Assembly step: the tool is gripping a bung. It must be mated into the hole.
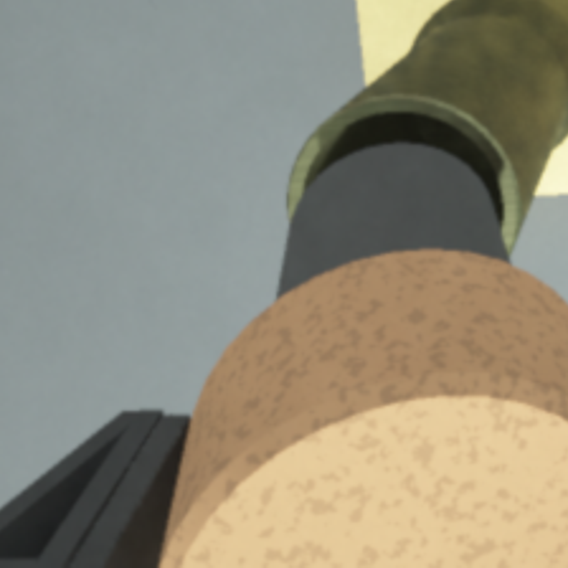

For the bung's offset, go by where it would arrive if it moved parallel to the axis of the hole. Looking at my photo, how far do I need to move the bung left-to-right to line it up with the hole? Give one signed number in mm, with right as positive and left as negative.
-0.7 mm
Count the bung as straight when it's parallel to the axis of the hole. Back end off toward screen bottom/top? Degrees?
Toward screen bottom, 8°
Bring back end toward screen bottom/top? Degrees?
Toward screen top, 8°
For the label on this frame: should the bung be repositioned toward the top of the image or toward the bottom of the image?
Top
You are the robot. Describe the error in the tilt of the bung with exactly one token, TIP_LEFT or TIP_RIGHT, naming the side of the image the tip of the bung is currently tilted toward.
TIP_LEFT
